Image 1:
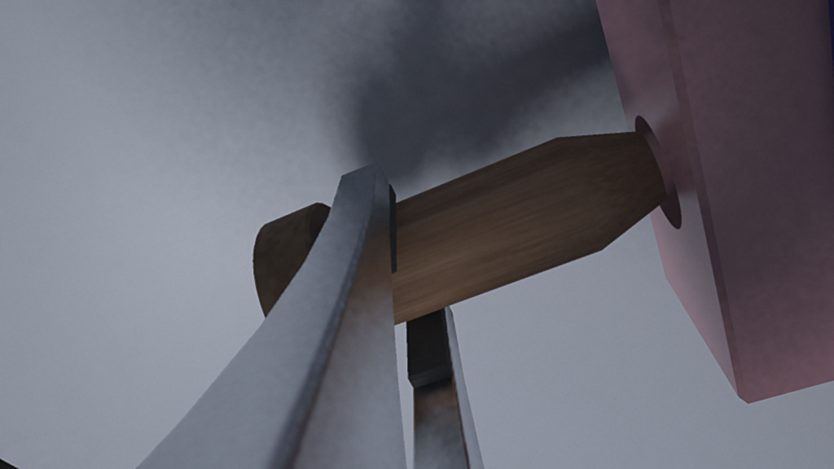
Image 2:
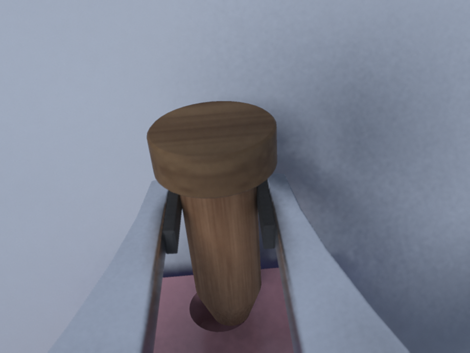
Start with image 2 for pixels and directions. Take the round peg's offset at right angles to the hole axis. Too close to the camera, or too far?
Too close.
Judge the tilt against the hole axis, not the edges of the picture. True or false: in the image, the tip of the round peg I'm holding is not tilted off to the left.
True
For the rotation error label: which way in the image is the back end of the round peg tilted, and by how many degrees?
Left, 2°
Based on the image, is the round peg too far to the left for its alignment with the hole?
No
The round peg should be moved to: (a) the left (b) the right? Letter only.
a
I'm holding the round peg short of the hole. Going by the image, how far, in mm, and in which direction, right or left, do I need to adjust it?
3.0 mm, left
